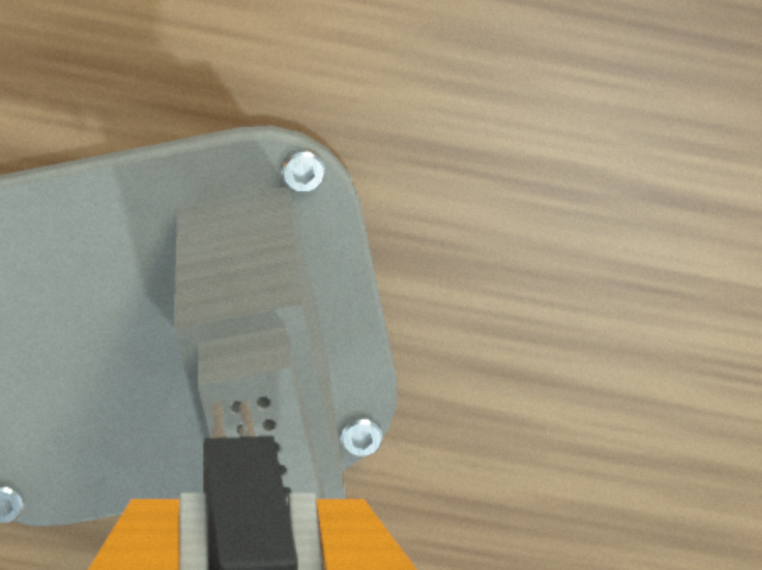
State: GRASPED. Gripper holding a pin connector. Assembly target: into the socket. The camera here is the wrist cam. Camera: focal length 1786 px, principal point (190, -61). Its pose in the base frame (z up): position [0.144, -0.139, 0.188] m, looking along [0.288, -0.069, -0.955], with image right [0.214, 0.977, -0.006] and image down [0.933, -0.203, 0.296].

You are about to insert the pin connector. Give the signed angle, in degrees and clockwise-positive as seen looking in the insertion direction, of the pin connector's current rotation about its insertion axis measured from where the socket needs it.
+12.4°
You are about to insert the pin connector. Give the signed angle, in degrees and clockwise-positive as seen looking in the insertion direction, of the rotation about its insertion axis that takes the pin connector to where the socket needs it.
-12.4°
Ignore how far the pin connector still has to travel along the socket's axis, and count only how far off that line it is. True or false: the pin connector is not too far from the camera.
True
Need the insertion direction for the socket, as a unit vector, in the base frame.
[0.00, 0.00, -1.00]
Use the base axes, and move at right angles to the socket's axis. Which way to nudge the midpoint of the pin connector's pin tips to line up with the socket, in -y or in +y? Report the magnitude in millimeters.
+y, 2.3 mm
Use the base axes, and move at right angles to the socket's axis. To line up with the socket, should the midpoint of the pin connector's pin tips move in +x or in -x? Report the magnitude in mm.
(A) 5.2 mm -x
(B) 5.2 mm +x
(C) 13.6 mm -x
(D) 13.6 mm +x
B
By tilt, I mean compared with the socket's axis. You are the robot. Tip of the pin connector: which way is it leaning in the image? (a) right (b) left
b
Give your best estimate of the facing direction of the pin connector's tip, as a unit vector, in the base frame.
[-0.04, -0.07, -1.00]
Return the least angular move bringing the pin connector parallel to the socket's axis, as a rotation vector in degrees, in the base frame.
[4, -2, 0]
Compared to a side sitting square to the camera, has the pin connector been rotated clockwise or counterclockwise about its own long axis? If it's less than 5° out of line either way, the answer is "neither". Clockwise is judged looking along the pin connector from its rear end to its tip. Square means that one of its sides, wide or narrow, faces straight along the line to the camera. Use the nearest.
Clockwise
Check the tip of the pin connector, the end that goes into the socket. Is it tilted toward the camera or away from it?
Toward the camera
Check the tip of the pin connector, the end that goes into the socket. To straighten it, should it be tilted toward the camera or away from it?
Away from it
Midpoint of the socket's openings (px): (264, 462)
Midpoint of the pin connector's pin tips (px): (230, 466)
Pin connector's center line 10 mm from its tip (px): (240, 535)
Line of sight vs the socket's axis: 33.6°
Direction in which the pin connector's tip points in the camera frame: [-0.07, -0.32, 0.94]
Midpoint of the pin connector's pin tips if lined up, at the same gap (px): (266, 509)
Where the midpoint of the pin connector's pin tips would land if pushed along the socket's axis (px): (229, 420)
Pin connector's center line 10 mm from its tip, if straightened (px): (232, 533)
